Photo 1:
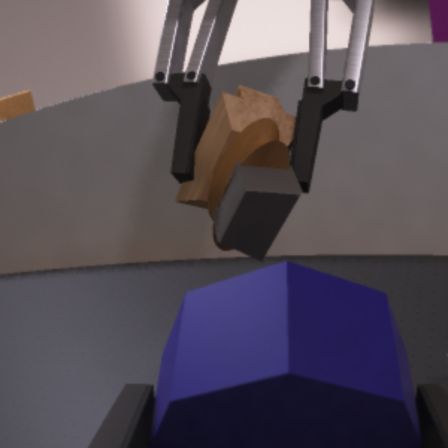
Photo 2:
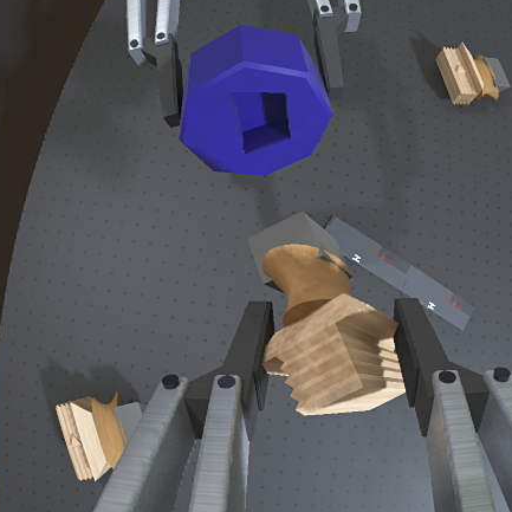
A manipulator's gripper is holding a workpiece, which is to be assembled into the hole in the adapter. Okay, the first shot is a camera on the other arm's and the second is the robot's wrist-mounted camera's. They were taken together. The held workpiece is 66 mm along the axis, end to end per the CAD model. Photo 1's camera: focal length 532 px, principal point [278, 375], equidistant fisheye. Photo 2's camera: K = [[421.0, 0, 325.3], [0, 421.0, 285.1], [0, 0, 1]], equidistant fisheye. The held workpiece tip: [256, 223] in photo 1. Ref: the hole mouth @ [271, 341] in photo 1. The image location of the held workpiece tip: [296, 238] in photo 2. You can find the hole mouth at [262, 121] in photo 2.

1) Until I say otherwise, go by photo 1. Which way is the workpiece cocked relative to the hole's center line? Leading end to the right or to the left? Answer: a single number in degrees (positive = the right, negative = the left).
12
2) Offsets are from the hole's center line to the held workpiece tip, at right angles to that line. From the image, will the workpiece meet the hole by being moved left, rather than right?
No
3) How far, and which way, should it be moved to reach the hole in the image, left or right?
6 mm right
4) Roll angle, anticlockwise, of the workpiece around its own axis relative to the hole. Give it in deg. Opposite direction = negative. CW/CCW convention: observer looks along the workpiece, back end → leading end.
26
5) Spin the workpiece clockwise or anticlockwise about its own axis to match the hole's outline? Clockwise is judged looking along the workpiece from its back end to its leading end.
Clockwise
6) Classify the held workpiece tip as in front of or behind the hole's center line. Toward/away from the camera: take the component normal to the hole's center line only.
Behind
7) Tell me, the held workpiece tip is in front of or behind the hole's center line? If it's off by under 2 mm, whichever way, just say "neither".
Behind
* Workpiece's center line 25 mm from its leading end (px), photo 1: [246, 187]
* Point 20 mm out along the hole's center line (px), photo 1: [272, 292]
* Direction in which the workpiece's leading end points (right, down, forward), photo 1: [0.20, 0.80, -0.57]
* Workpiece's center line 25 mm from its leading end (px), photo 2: [320, 294]
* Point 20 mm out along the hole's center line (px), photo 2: [266, 151]
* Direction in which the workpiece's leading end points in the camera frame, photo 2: [-0.37, -0.83, 0.41]
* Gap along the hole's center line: 62 mm
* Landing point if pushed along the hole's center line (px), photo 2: [277, 127]
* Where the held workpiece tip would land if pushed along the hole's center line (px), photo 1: [251, 353]
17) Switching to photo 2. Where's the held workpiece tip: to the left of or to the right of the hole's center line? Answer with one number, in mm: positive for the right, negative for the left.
6
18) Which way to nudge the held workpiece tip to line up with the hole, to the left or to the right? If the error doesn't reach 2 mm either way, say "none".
Left
